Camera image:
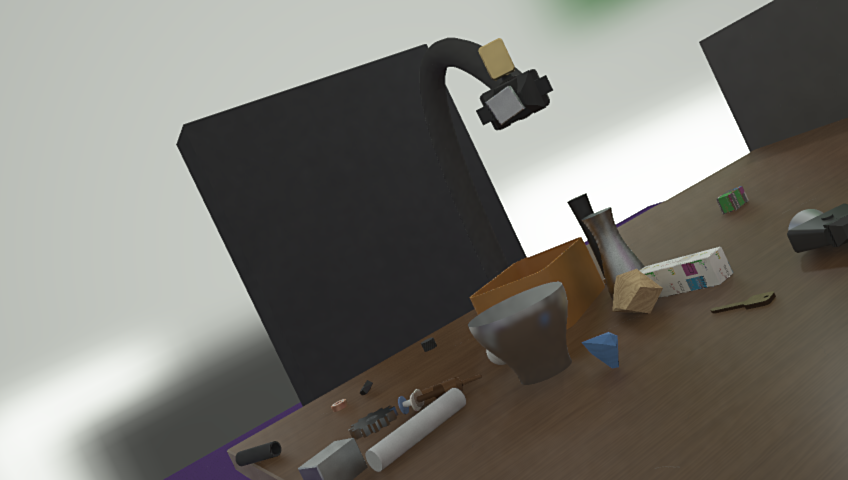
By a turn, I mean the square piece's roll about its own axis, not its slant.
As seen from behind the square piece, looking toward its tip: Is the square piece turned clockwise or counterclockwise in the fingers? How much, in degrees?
9 degrees clockwise
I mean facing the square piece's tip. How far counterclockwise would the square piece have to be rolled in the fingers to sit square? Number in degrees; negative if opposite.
-9
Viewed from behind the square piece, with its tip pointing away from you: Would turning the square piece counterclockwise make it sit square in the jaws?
yes
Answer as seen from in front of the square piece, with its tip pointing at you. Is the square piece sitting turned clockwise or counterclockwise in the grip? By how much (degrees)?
9 degrees counterclockwise
